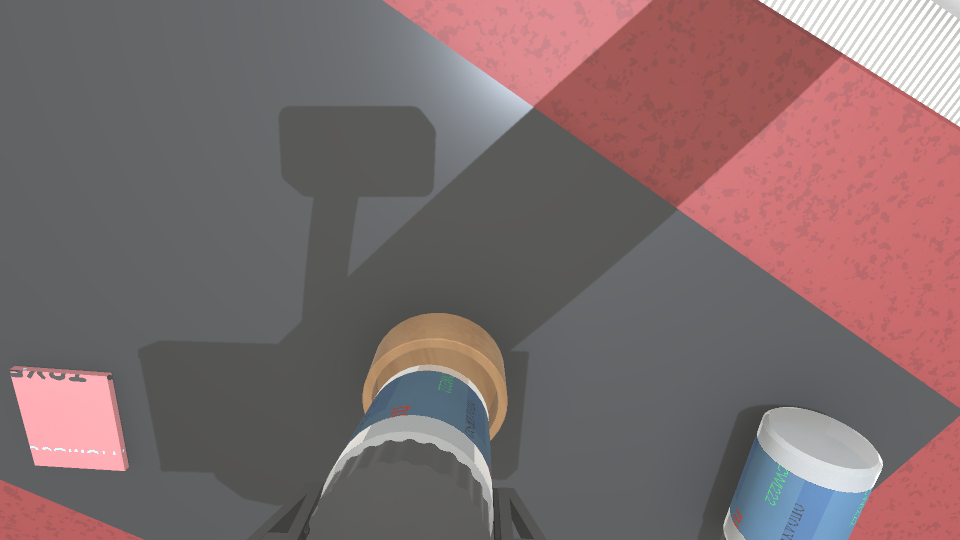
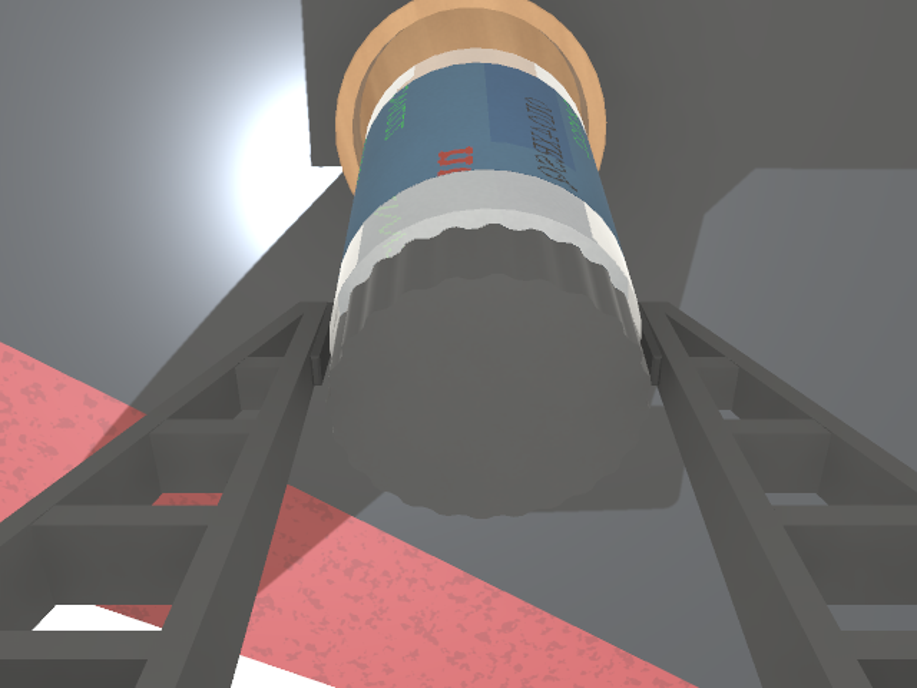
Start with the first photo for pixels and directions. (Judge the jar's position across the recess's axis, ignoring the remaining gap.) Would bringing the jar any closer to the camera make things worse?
Yes
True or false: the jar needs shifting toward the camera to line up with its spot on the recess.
False
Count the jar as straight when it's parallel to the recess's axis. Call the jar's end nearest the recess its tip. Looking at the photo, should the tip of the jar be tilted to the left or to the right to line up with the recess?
To the left.
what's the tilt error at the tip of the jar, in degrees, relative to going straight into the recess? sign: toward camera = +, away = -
-15°
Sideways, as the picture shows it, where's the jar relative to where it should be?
Too far left
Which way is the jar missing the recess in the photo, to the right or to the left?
It's missing it to the left.
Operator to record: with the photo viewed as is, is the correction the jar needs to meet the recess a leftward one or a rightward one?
Rightward
